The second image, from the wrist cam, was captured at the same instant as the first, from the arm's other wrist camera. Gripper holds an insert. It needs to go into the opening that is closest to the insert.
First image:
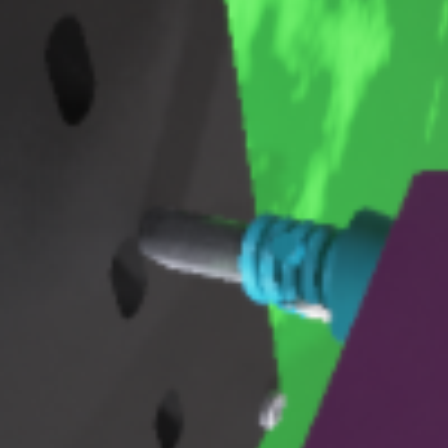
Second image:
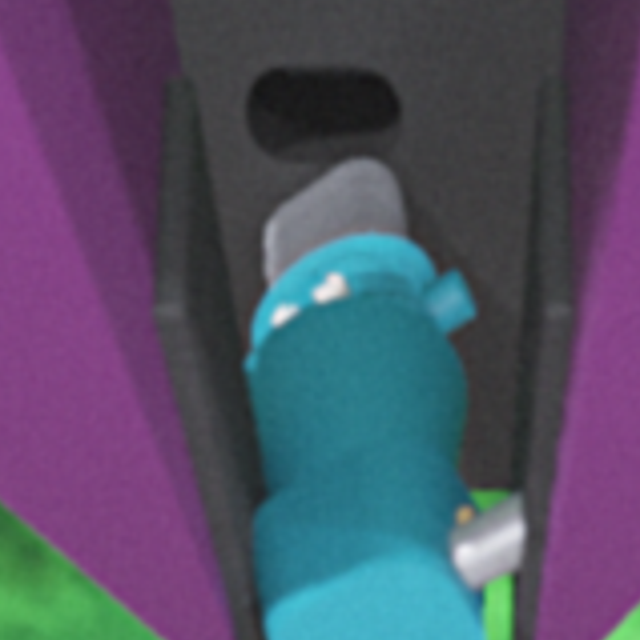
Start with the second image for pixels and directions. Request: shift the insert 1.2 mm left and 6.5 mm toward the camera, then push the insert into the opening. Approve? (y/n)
No. Tilt the insert's tail end 6° left, pivoting on its tip. Turn it 29° clockwise, as seen from its tail end. Then make that move, and guide it straight in.
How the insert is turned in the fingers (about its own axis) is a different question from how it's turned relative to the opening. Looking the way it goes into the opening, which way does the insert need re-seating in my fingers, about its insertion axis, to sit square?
Clockwise
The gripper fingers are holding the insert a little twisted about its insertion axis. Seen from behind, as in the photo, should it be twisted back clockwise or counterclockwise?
Clockwise
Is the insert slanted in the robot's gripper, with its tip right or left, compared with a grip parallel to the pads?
Left
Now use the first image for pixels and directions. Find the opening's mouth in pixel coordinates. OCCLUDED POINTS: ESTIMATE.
[129, 278]
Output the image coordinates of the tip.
[161, 237]
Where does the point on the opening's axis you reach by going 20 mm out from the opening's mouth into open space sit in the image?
[294, 322]
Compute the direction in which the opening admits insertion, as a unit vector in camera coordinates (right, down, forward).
[-0.96, -0.24, 0.13]
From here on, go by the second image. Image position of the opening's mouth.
[324, 116]
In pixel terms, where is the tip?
[333, 219]
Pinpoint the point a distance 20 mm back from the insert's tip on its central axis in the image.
[349, 374]
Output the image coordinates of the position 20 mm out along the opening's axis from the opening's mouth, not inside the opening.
[311, 271]
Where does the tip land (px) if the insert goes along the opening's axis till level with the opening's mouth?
[333, 214]
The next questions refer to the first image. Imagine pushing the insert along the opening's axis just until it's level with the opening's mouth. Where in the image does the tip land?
[156, 235]
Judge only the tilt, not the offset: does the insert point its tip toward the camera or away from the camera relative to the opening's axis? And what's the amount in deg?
5° away
